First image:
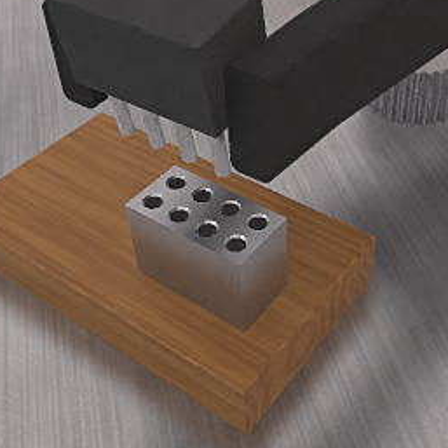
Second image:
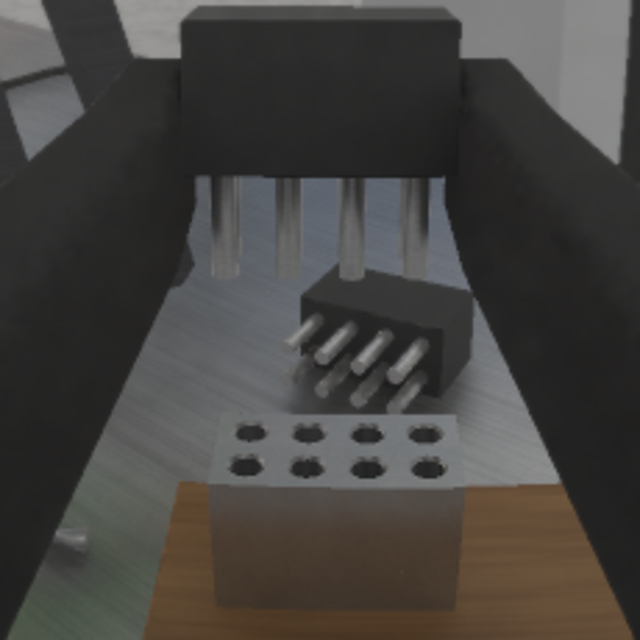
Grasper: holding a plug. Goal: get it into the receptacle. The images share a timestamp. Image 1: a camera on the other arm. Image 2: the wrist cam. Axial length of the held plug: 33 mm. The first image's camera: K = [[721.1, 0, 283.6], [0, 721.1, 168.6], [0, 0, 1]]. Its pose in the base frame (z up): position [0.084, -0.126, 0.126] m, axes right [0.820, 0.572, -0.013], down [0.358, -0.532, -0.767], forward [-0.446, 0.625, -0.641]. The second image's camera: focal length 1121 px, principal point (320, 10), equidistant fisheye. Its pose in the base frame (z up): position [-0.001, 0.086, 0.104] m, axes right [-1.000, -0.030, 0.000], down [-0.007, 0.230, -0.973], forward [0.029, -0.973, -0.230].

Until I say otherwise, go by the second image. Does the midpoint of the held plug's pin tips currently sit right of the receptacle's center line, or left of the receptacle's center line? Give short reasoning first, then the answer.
Leading end at (319, 266), receptacle at (337, 449)
Gap along the axis ≈ 25.5 mm
Pushed straight in, it lands at (319, 427)
Its miss has a component of 17.8 px left
Scale that way ≈ 7.32 px/mm
Offset = 17.8 / 7.32 = 2.4 mm
Answer: Left
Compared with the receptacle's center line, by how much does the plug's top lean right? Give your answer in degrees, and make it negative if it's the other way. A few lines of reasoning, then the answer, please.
Leading end at (319, 266)
30 mm back along its center line: (320, 36)
If it were straight, that would be at (319, 42)
The difference has a component of 0.5 px right
At about 8.15 px/mm, that's 0.5 / 8.15 = 0.1 mm
Its top leans asin(0.1 / 30) = 0° that way
Answer: 0
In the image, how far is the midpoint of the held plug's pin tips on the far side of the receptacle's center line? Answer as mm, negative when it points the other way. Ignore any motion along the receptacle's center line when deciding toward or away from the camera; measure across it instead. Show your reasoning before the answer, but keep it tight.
The second image: leading end at (319, 266), receptacle at (337, 449)
The first image: leading end at (186, 137), receptacle at (204, 211)
Let g be the gap along the axis, d the offset away from the second image's camera, and s the offset to the right in the second image
s ≈ -2.4 mm
In the second image it looks 23.8 mm out along the axis: 0.81 g + 0.58 d + 0.01 s = 23.8
In the first image it looks 14.9 mm out along the axis: 0.73 g - 0.5 d + 0.46 s = 14.9
Solving: g = 25.6 mm, d = 5.3 mm
Answer: 5.3
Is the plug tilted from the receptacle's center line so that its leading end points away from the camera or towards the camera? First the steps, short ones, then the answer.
If it were straight, the plug would be seen about 64° from end-on
It's seen about 71° from end-on
Its top leans 71 - 64 = 7° away from the camera, so its leading end points towards the camera
Answer: Towards
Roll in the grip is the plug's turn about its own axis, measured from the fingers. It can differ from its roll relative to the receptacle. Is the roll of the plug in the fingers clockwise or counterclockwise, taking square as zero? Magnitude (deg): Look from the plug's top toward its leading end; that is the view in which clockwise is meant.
0°
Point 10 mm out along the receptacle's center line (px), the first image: (200, 177)
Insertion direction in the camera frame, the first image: [0.01, 0.77, 0.64]
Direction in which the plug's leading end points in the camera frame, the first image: [0.09, 0.69, 0.72]
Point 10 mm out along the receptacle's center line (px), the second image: (338, 388)
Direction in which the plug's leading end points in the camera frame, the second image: [0.00, 1.00, 0.10]
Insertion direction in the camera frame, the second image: [0.00, 0.97, 0.23]
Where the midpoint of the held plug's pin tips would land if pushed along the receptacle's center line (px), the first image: (198, 229)
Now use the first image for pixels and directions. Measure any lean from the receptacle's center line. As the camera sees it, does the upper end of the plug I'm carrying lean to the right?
No
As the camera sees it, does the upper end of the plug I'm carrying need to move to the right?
Yes
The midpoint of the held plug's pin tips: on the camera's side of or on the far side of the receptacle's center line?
Camera's side
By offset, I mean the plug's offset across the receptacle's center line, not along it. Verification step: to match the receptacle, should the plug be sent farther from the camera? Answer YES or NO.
YES
